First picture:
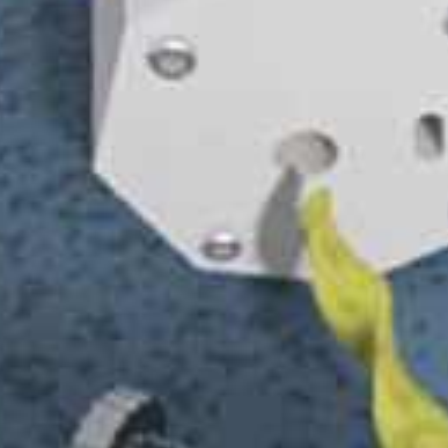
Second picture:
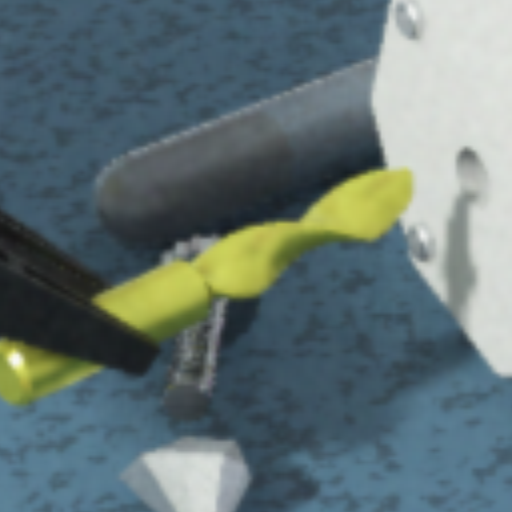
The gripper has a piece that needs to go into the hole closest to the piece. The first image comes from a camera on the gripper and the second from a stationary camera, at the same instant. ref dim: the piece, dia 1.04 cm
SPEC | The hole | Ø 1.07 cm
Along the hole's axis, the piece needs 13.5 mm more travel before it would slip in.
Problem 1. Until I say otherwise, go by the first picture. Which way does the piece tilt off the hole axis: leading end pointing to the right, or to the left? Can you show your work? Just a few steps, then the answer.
Leading end at [314, 211]
30 mm back along its center line: [385, 362]
If it were straight, that would be at [338, 372]
The difference has a component of 47.9 px to the right
At about 7.29 px/mm, that's 47.9 / 7.29 = 6.6 mm
Its tail end leans asin(6.6 / 30) = 13° that way, so its leading end points to the left
Answer: Left
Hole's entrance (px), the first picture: [305, 155]
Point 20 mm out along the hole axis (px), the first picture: [319, 249]
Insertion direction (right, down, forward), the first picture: [-0.19, -0.79, 0.59]
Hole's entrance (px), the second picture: [473, 178]
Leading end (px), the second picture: [402, 191]
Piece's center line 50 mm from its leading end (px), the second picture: [167, 301]
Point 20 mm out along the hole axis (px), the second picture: [368, 209]
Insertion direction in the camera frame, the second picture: [0.87, -0.26, 0.42]
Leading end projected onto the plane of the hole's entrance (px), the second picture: [473, 170]
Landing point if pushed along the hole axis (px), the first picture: [304, 148]

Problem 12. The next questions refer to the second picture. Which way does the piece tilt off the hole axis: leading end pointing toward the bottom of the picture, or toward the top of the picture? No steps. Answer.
Up

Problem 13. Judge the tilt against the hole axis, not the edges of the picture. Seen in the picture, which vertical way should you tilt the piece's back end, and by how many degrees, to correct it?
Up, 7°
